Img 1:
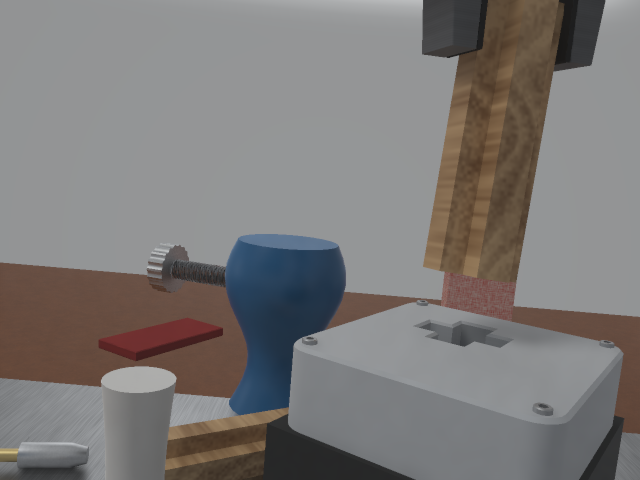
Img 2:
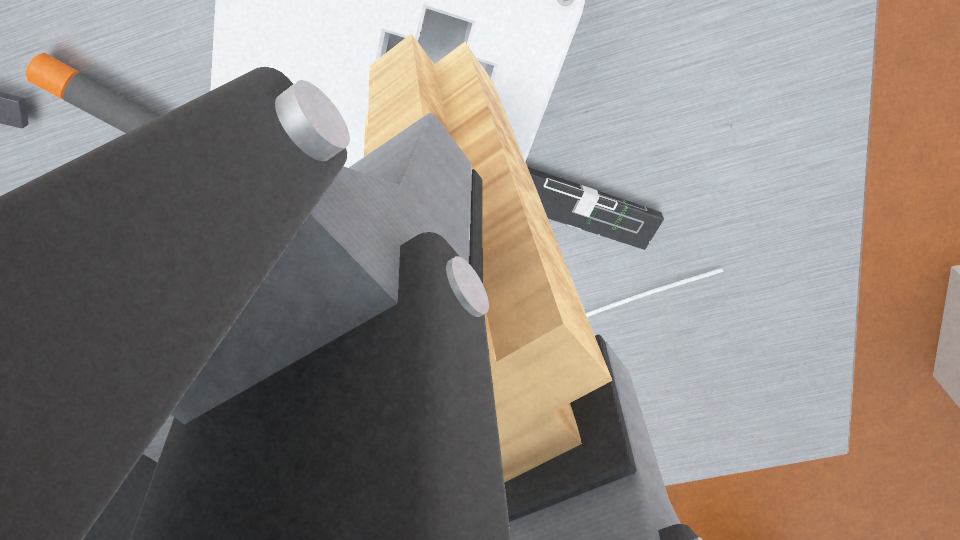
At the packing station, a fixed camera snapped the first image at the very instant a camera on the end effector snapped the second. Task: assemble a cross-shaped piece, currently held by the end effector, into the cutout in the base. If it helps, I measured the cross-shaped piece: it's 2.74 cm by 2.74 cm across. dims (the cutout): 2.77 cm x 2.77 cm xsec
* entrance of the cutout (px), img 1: (462, 332)
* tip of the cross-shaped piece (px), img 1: (469, 274)
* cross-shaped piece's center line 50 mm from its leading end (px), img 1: (496, 118)
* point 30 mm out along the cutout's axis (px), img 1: (473, 240)
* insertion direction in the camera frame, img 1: [-0.08, 0.99, 0.14]
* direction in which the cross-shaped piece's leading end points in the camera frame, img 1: [-0.16, 0.99, 0.03]
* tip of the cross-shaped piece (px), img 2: (429, 99)
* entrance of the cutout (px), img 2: (434, 72)
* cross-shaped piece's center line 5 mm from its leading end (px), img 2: (431, 108)
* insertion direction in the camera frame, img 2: [0.00, -0.58, 0.82]
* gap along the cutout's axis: 0.0191 m
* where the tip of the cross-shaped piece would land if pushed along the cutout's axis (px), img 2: (434, 72)
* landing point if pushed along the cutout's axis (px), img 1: (462, 332)
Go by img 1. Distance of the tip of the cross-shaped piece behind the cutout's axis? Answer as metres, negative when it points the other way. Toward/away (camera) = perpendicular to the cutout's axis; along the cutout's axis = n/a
0.0000
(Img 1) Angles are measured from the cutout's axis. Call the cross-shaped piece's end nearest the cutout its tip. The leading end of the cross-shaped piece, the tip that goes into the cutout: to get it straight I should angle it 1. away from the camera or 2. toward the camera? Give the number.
1
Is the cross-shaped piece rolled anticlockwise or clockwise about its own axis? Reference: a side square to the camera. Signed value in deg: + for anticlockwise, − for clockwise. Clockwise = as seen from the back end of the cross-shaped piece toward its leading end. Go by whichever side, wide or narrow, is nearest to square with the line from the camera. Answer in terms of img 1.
31.1
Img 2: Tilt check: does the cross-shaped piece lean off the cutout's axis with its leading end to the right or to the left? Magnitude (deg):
left, 7.9°
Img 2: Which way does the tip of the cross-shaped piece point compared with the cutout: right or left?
Left
